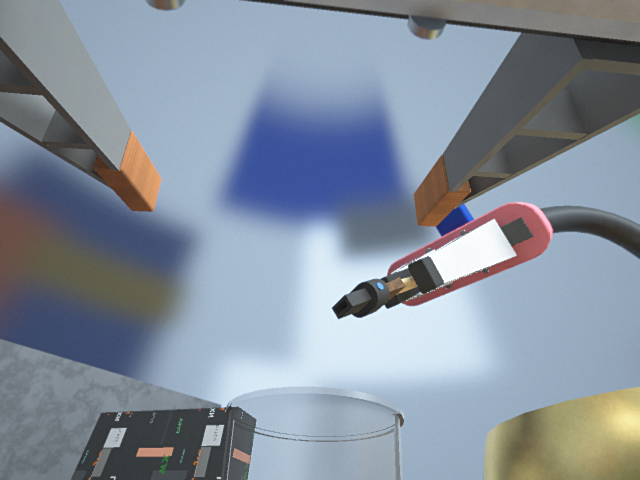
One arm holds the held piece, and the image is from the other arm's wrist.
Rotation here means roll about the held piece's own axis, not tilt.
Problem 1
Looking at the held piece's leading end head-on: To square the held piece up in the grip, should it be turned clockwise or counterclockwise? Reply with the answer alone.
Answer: clockwise

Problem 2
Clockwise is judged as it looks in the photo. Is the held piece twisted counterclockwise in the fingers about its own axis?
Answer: yes
